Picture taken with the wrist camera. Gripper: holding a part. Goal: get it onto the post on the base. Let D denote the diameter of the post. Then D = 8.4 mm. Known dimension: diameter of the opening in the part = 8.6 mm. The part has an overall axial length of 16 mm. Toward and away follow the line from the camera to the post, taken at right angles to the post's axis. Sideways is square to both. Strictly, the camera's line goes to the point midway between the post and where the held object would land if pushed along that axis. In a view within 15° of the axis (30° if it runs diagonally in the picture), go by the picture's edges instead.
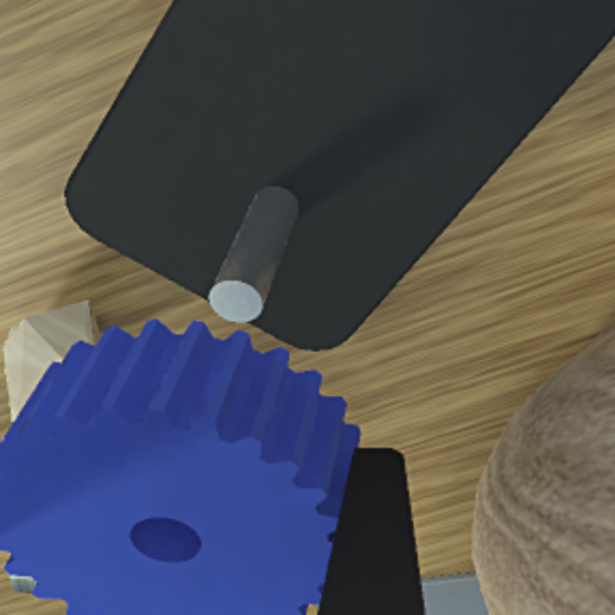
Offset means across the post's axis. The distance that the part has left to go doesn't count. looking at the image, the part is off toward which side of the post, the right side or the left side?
the right side
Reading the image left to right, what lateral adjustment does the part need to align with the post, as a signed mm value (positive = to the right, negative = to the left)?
-3 mm
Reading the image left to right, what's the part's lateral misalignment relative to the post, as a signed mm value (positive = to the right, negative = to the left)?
+3 mm
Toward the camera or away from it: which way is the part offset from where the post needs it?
Away
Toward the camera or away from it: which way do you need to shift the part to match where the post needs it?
Toward
